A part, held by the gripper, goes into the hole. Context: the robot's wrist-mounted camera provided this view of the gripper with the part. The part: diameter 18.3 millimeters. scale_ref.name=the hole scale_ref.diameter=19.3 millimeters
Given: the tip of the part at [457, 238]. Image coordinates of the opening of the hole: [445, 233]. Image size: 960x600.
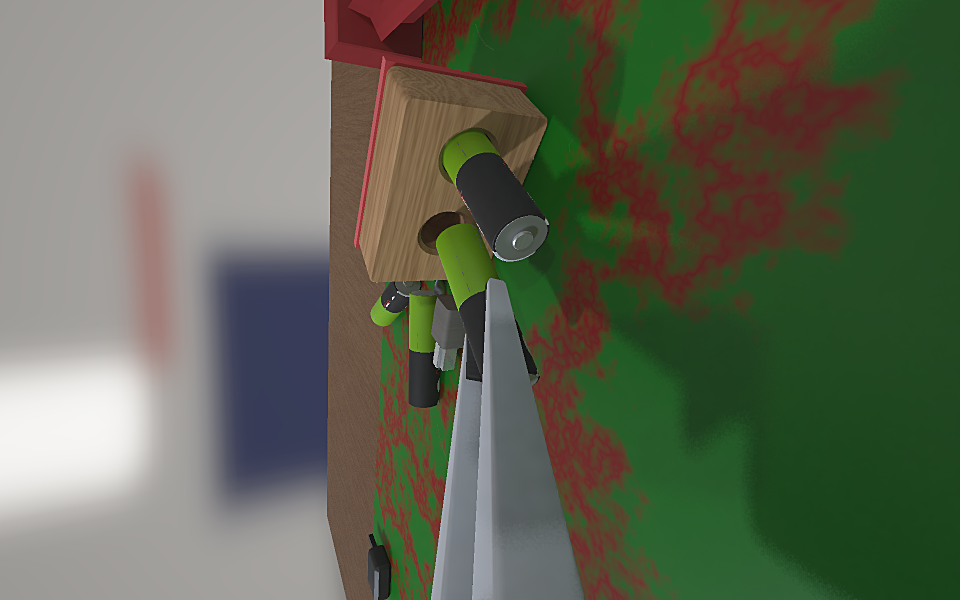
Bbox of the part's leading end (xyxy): [435, 222, 479, 253]
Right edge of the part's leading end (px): [478, 229]
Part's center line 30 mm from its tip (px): [481, 299]
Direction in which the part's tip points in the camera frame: [-0.31, -0.80, 0.51]
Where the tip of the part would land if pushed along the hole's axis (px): [454, 233]

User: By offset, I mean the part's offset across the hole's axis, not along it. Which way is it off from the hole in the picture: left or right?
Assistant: Right

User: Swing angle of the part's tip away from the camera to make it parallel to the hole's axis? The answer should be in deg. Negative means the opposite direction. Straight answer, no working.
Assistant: 7

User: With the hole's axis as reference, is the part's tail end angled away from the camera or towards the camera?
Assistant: Away

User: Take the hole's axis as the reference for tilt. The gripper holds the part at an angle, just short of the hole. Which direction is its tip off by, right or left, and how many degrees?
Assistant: Right, 5 degrees

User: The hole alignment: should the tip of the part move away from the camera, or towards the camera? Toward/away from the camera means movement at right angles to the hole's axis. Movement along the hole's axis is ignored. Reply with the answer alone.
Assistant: Towards

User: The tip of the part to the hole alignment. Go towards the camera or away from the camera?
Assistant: Towards
